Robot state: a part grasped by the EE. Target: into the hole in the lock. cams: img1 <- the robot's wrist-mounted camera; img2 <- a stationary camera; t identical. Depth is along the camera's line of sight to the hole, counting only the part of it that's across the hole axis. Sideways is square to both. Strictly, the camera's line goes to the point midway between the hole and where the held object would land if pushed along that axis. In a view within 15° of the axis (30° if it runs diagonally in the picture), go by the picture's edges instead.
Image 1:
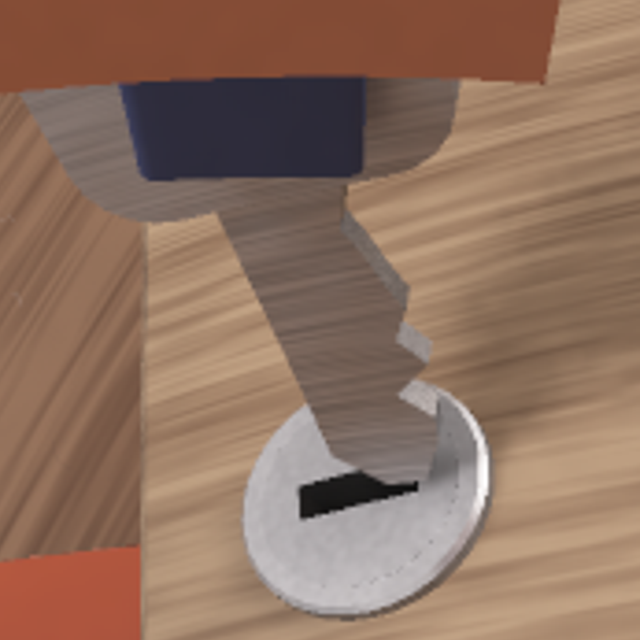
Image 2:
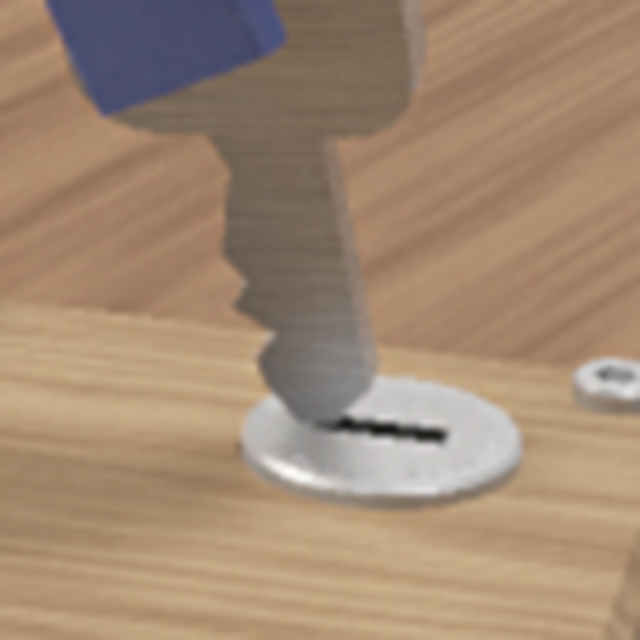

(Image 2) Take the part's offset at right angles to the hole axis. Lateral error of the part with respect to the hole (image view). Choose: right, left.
Left
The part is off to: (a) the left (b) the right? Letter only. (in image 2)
a
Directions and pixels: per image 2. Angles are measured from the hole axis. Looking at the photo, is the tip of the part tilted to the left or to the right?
To the right.
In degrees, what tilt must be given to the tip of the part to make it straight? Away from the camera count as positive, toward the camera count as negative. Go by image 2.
-17.6°
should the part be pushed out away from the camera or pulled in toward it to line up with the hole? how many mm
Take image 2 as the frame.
pulled in toward the camera, 0.8 mm
